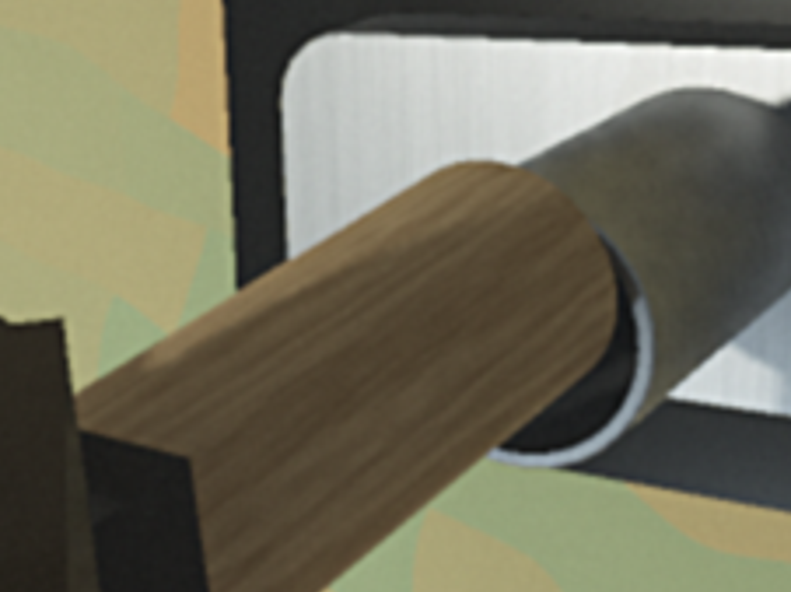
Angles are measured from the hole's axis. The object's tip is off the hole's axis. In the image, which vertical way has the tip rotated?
Up

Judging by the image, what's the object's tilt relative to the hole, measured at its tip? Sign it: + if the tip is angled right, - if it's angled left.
4°

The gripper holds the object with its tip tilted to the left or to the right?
The tip is tilted to the right.

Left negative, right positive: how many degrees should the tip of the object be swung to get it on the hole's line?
-4°

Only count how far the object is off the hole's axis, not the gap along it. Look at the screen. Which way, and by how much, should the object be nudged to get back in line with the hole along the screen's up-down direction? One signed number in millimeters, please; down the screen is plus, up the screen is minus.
+8.3 mm

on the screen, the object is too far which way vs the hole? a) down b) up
b
